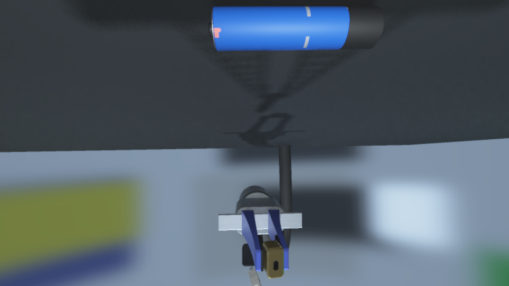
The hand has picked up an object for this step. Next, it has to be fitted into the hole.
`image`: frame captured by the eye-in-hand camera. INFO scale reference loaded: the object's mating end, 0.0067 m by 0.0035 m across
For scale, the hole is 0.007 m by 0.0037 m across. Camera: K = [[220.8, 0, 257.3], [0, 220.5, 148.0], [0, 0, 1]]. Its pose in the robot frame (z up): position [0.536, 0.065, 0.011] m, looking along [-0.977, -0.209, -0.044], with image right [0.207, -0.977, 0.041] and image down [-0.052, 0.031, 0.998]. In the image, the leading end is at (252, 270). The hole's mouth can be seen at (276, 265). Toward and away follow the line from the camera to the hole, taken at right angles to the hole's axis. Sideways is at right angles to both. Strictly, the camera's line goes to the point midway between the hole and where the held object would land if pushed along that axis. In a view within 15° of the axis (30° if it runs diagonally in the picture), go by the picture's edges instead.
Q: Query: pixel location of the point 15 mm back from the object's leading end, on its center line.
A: (255, 282)
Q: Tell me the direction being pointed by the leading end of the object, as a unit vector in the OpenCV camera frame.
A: [-0.19, 0.00, 0.98]
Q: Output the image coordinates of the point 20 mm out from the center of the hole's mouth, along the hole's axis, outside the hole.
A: (284, 279)
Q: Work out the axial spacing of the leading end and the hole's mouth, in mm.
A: 2.9 mm
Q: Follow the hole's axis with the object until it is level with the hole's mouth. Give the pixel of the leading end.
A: (251, 268)
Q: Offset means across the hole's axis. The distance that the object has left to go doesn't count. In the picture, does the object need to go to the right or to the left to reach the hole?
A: It needs to go to the right.
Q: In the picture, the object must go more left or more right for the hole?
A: More right
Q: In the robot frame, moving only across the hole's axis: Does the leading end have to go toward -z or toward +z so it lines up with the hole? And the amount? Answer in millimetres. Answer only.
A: +z, 0.3 mm
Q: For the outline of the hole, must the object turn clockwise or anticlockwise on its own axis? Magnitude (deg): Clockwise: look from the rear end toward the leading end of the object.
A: Can't tell exactly from this view: probably between 29° clockwise and 0°. I'd look again from closer, or from another side.
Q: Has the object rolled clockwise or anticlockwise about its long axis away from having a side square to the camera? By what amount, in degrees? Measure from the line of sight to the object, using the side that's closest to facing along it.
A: Can't tell exactly from this view: somewhere between 2° anticlockwise and 30° anticlockwise. A closer look or another angle would help.
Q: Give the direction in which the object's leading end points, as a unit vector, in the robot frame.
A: [-1.00, -0.02, -0.05]
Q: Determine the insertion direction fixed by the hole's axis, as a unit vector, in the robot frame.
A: [-1.00, 0.00, -0.01]
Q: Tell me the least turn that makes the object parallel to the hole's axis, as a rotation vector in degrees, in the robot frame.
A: [0, 2, -1]
